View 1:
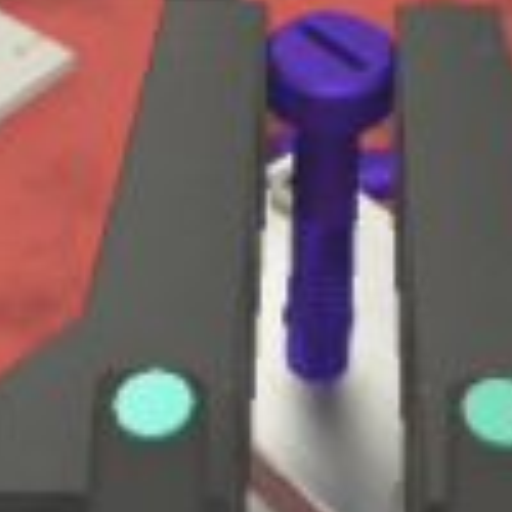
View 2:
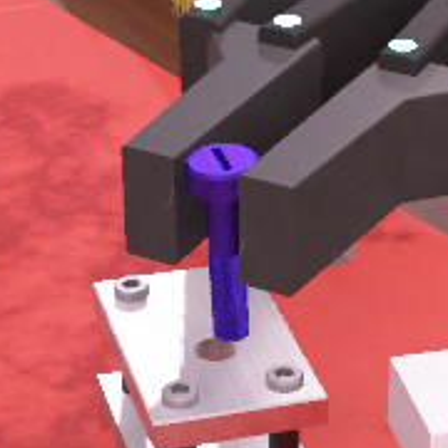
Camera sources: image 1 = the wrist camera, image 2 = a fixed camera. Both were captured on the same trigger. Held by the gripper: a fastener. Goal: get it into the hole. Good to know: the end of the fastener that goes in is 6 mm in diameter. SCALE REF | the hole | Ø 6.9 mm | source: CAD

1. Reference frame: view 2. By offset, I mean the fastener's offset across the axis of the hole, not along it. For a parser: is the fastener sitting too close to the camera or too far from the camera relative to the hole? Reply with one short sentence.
It is too far from the camera.

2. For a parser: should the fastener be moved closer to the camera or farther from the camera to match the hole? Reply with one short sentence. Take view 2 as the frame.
It should be moved closer to the camera.

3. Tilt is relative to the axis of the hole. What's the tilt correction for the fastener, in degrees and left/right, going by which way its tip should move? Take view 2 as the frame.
2° left

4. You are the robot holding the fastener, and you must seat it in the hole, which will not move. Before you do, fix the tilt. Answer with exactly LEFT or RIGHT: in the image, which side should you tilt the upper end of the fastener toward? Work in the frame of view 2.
RIGHT

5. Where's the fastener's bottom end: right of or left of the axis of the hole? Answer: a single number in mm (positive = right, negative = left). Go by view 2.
2.6

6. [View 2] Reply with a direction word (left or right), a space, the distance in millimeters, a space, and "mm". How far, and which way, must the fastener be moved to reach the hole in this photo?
left 2.6 mm

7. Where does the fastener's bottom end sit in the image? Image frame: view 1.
(317, 359)

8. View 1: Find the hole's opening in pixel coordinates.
(318, 315)

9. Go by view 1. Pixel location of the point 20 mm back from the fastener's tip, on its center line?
(326, 160)

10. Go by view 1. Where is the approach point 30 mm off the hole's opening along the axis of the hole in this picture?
(321, 24)

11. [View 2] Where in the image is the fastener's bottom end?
(231, 333)

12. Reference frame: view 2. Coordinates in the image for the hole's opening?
(215, 349)

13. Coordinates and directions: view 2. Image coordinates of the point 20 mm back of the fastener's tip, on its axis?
(225, 222)

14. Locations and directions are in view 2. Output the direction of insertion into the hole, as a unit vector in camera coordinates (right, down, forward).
[0.01, 0.80, 0.61]

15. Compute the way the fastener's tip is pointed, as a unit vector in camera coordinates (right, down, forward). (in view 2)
[0.04, 0.79, 0.61]

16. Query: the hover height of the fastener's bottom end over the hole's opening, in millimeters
0.2

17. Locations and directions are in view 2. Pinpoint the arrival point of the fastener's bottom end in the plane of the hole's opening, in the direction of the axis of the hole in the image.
(231, 334)

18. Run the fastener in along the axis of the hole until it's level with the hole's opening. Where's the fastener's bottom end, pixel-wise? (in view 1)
(317, 361)
